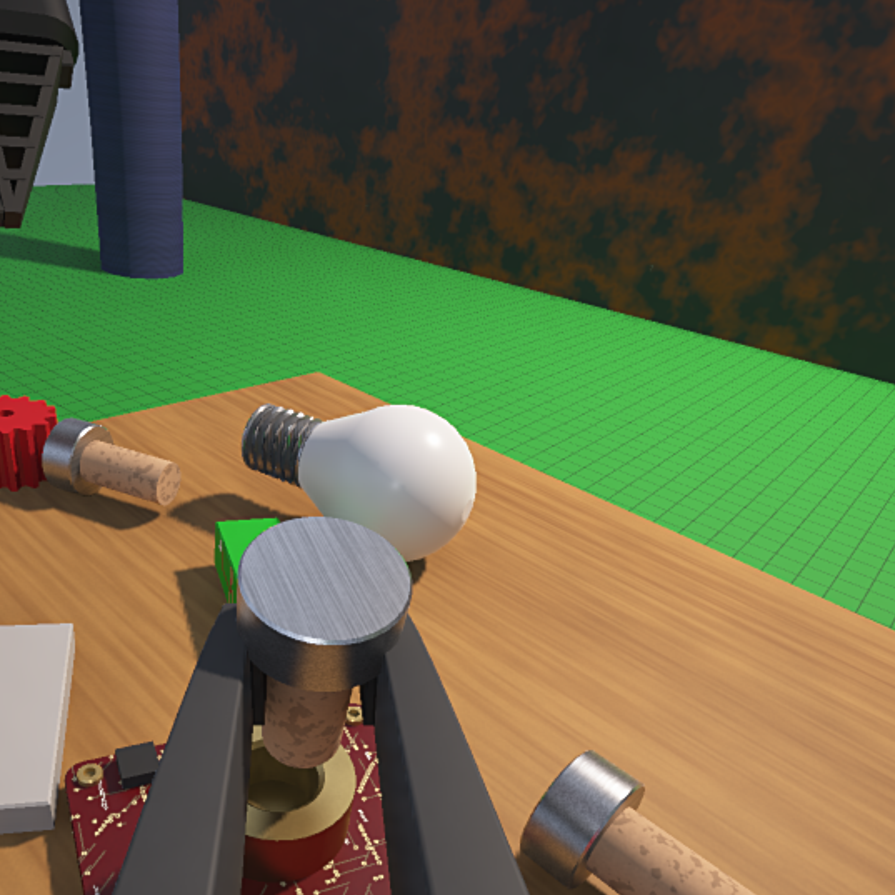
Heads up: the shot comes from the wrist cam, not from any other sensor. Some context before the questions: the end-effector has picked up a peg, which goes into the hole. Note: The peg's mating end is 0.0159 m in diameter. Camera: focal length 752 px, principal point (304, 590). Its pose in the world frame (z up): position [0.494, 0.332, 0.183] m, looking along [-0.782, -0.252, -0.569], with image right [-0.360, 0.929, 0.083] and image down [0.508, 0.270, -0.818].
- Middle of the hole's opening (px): (276, 773)
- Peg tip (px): (301, 732)
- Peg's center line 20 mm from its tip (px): (310, 672)
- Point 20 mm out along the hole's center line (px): (283, 702)
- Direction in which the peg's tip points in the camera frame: [-0.08, 0.67, 0.73]
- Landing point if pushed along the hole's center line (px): (296, 775)
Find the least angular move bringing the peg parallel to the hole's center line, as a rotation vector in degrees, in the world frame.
[5, -12, 0]
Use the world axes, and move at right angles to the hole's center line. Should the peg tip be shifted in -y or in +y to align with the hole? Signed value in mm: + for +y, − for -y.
-3.9
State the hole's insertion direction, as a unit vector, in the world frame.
[0.00, 0.00, -1.00]
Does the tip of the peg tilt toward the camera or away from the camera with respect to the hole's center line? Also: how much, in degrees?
13 degrees away
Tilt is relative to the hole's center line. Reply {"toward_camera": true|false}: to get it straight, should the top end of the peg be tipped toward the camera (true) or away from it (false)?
{"toward_camera": false}
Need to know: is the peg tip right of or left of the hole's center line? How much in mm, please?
4.1 mm right
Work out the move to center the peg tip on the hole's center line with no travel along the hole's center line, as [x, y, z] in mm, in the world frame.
[1.4, -3.9, 0.0]
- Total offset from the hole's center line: 4.1 mm
